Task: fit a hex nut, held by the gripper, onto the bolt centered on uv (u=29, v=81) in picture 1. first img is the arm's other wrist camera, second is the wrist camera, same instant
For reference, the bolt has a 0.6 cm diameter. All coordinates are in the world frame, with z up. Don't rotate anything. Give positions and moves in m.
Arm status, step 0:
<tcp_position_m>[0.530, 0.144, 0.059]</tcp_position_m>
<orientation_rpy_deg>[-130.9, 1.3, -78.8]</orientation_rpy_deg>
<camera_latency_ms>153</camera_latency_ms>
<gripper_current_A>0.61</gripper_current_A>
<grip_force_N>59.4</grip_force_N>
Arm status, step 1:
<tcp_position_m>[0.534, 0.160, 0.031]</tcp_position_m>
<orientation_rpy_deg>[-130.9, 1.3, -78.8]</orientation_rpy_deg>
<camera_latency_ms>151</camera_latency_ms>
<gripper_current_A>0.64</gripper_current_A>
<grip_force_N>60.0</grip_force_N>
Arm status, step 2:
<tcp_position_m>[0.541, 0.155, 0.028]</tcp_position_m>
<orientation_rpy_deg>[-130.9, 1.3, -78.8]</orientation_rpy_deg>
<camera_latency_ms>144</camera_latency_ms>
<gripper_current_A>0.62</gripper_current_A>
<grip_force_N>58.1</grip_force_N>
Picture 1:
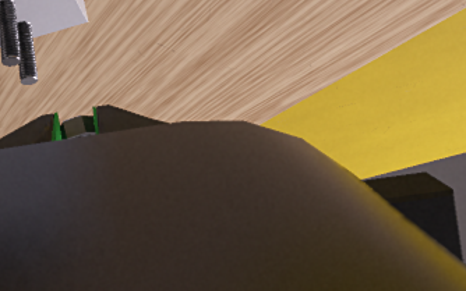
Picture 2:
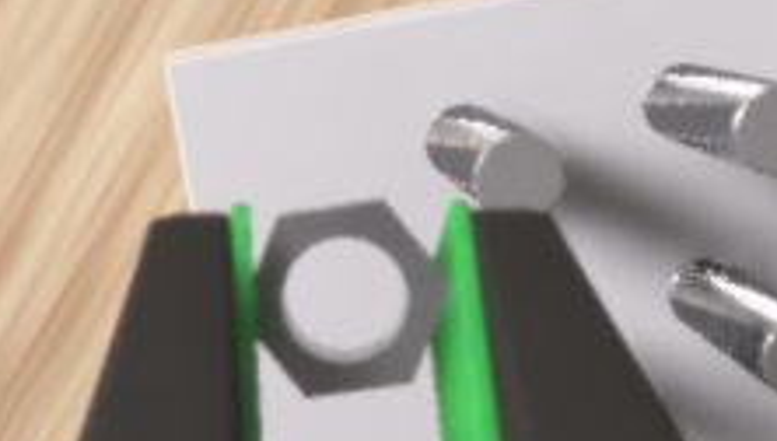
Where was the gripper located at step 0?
[0.530, 0.144, 0.059]
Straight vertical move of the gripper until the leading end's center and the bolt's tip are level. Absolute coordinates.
[0.541, 0.155, 0.011]
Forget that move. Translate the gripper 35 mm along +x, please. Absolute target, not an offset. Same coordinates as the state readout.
[0.576, 0.155, 0.028]
